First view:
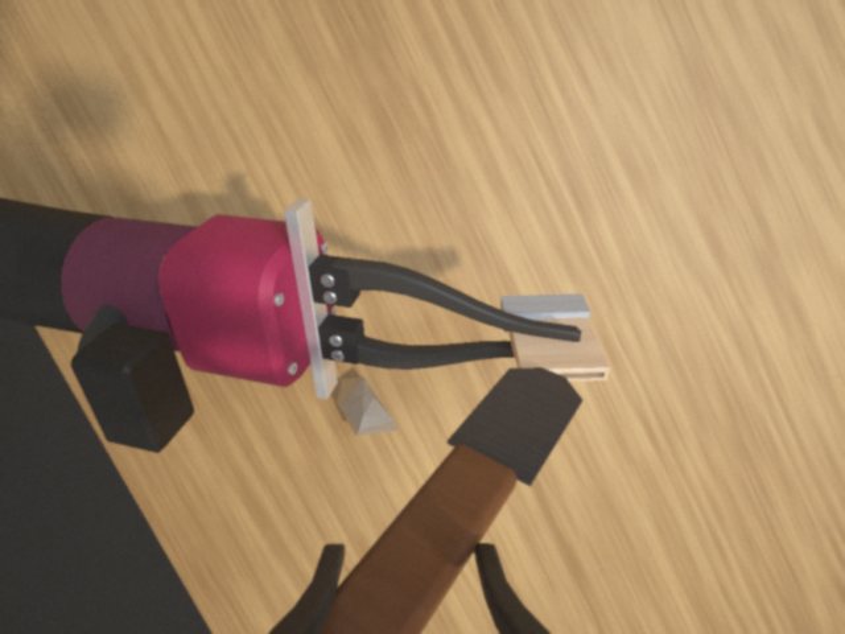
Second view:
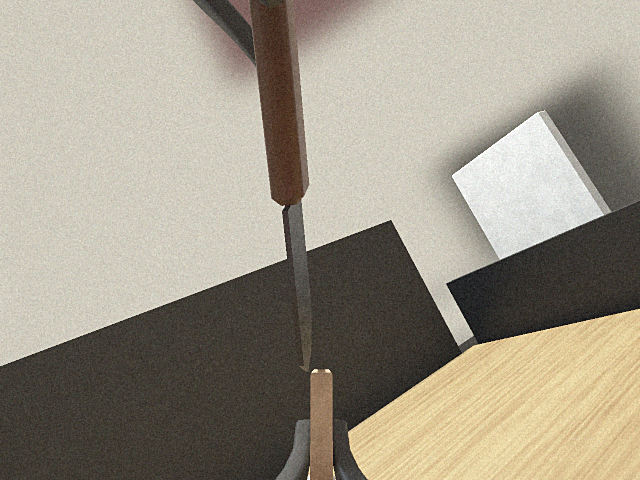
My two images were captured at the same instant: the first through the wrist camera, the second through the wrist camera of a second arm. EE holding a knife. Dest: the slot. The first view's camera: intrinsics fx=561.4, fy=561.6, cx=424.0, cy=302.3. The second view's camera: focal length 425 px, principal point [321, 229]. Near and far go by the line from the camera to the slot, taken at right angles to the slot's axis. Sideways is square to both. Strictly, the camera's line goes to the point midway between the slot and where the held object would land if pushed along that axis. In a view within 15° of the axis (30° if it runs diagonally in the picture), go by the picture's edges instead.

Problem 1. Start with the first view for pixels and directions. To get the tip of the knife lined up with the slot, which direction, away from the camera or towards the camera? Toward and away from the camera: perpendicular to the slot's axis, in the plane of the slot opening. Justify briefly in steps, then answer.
The first view: leading end at [553, 373], slot at [565, 376]
The second view: leading end at [308, 362], slot at [321, 371]
Let g be the gap along the axis, d the offset away from the first view's camera, and s the offset to the right in the first view
s ≈ -3.5 mm
In the first view it looks -2.1 mm out along the axis: 0.69 g + 0.73 d + 0.01 s = -2.1
In the second view it looks 2.5 mm out along the axis: 1.0 g + 0.01 d + 0.03 s = 2.5
Solving: g = 2.7 mm, d = -5.3 mm
Answer: Away
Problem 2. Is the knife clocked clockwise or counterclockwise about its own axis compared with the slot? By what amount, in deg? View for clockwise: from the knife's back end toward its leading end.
Clockwise, 5°
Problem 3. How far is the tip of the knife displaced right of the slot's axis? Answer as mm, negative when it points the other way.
-3.5
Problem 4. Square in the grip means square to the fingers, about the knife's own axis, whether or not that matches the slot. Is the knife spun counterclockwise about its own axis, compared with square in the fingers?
No
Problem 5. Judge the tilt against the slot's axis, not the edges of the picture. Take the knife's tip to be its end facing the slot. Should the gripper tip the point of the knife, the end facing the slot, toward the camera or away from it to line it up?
Toward the camera
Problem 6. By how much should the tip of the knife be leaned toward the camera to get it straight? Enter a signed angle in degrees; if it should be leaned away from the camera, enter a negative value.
17°
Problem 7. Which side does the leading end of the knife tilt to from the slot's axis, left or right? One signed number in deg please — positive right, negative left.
30
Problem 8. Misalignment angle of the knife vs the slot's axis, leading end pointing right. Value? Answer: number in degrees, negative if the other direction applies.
30
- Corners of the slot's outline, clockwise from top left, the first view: [526, 374], [604, 372], [603, 377], [525, 379]
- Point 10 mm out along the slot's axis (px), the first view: [571, 395]
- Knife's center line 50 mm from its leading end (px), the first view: [487, 462]
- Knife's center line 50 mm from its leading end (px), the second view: [292, 198]
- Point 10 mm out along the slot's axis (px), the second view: [321, 337]
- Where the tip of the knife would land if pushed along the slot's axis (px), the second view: [308, 371]
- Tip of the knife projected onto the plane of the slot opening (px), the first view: [551, 368]
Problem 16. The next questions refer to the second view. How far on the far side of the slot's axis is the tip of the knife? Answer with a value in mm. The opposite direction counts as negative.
-5.0
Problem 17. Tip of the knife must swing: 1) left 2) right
1
